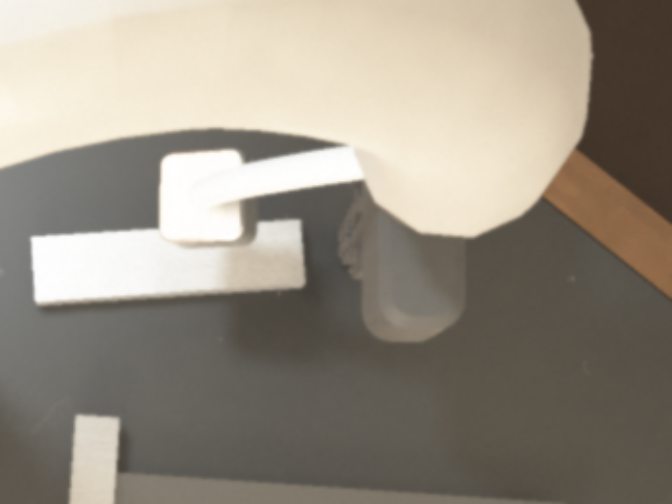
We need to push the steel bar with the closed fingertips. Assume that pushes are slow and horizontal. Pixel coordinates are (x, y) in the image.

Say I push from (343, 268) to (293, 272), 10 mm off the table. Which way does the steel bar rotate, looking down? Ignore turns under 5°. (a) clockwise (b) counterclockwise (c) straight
c
